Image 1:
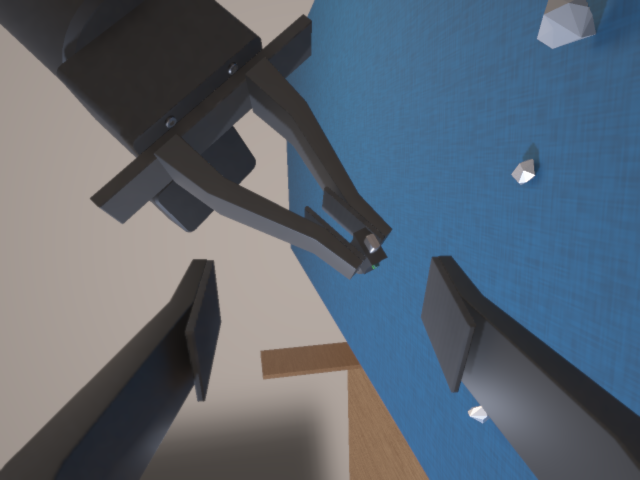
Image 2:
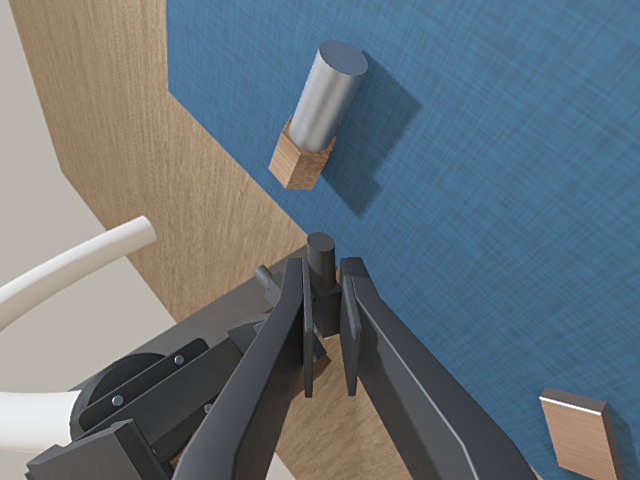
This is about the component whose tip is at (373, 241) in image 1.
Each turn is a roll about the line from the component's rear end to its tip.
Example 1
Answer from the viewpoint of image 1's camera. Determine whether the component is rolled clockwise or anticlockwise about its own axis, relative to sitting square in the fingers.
clockwise
